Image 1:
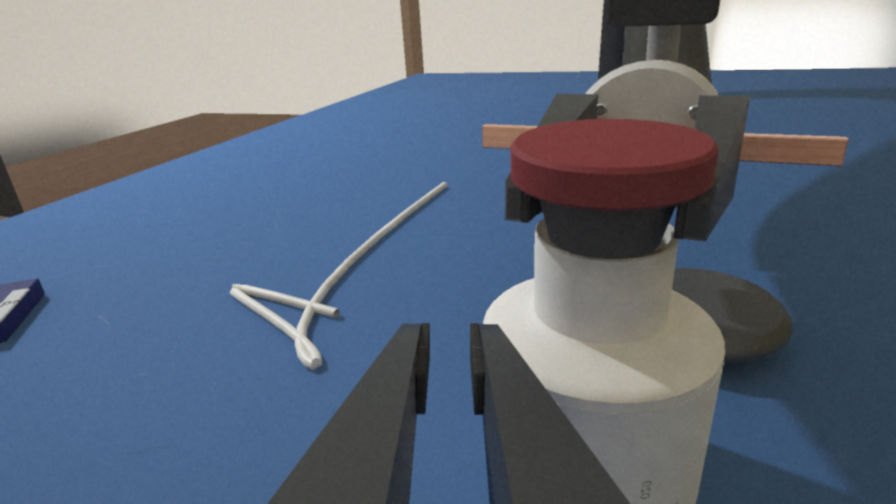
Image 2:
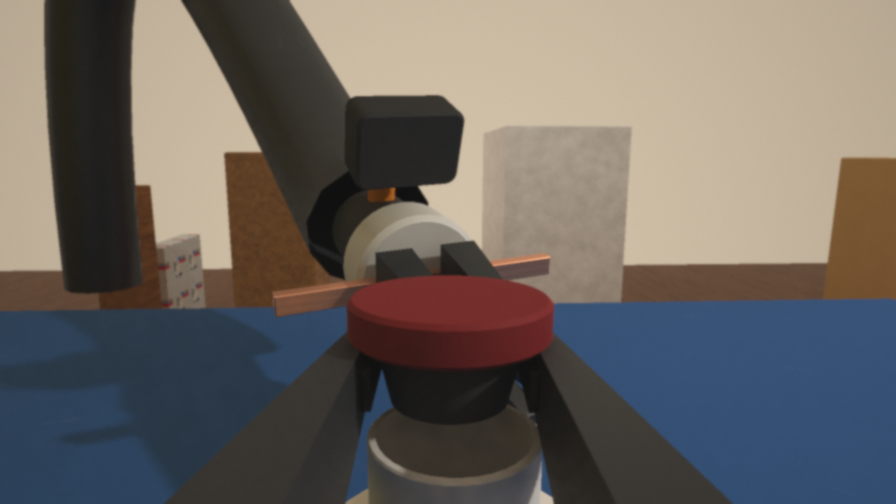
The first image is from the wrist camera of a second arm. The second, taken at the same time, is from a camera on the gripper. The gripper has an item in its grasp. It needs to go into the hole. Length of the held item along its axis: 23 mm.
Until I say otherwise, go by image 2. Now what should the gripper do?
Move the item 1.1 mm to the right and 10.0 mm nearer to the camera. Then push it straight in.

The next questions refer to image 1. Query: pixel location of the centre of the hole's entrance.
(604, 229)

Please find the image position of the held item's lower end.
(603, 234)

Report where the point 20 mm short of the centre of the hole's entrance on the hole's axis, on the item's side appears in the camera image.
(610, 154)

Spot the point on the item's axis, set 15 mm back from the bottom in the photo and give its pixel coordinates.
(607, 174)

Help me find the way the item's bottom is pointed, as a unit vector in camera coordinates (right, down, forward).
[0.06, 0.90, 0.43]

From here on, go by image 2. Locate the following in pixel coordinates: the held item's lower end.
(449, 396)

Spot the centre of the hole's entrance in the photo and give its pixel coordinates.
(454, 431)

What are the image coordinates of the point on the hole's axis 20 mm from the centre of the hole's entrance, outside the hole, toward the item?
(455, 338)

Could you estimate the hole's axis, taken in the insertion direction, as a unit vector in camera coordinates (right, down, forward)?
[0.00, 0.98, 0.18]

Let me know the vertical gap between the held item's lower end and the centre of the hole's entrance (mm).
2.9 mm

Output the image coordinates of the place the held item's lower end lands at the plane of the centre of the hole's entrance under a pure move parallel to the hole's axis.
(449, 408)

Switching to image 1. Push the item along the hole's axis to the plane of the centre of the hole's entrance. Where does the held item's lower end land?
(602, 245)
